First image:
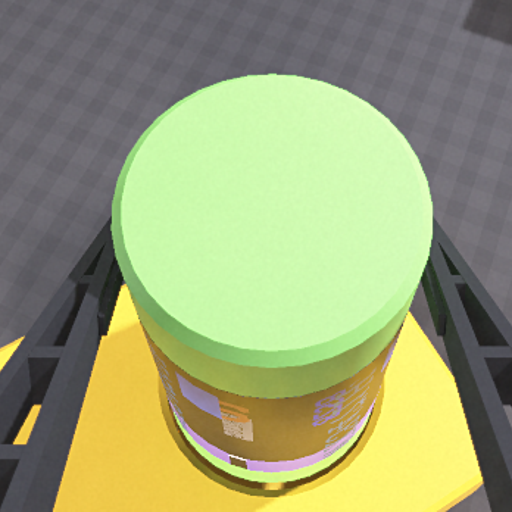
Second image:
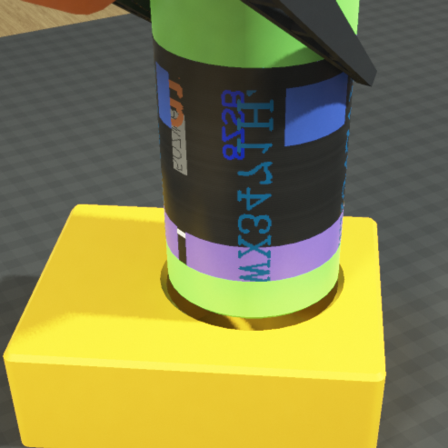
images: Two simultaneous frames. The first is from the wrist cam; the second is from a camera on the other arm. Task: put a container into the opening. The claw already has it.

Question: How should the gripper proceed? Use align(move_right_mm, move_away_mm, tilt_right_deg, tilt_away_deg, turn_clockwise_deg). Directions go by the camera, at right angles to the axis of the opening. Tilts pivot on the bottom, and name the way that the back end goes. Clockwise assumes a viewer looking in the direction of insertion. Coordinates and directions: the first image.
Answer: align(-0.2, -0.3, 0, 0, 0)
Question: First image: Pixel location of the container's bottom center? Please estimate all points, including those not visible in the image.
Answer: (272, 369)
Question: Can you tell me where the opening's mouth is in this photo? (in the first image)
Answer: (271, 372)
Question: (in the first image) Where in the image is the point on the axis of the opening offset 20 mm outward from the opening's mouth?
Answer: (271, 348)
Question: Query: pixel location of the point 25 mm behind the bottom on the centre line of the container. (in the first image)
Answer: (272, 339)
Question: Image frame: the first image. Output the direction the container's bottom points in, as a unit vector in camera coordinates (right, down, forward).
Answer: [0.00, 0.58, 0.81]
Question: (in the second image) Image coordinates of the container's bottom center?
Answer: (253, 271)
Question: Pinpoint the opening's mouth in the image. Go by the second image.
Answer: (252, 274)
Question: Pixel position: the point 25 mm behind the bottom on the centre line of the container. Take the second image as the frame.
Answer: (253, 205)
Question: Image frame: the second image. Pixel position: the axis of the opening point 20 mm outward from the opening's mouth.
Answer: (252, 223)
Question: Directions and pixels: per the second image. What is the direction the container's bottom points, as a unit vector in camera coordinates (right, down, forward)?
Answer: [-0.01, 0.78, 0.62]
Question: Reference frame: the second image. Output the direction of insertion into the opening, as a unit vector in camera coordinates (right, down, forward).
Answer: [-0.01, 0.78, 0.62]
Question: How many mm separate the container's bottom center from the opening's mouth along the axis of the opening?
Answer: 1.2 mm
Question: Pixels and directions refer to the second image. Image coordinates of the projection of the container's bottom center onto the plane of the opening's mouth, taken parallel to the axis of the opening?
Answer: (253, 274)
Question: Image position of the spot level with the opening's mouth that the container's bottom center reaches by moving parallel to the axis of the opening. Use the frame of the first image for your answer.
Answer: (272, 370)
